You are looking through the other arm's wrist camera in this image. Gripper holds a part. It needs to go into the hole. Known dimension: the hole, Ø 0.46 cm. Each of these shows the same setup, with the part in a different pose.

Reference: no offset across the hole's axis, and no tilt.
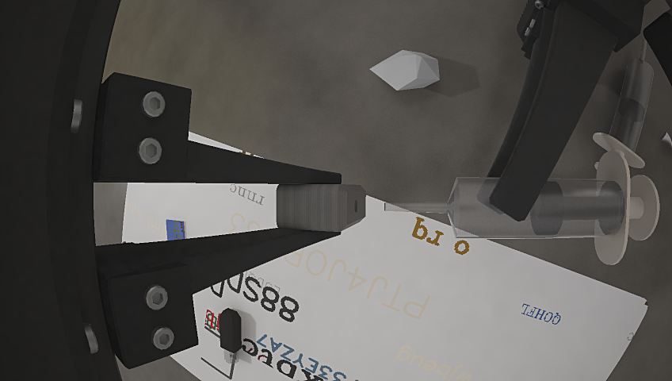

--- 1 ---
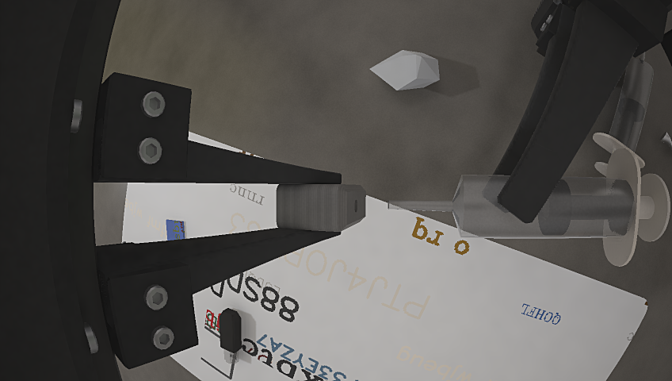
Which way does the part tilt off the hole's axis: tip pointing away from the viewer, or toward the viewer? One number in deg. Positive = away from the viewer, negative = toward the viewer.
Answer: +2

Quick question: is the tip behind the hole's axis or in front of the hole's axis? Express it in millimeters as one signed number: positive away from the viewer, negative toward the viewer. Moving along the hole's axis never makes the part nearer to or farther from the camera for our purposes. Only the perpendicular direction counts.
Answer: -2
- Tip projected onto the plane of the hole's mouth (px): (355, 204)
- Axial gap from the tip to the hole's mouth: 12 mm

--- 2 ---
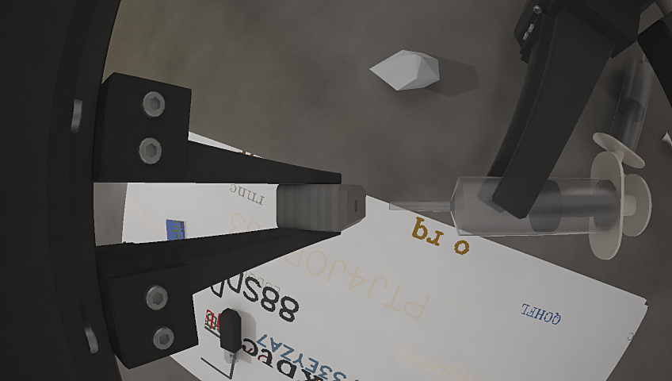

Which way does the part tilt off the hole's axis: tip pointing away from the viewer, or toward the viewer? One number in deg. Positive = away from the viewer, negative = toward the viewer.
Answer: -3

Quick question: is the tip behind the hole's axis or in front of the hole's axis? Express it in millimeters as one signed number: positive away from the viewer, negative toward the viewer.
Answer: +2
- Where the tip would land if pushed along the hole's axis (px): (357, 205)
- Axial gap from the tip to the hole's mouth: 11 mm
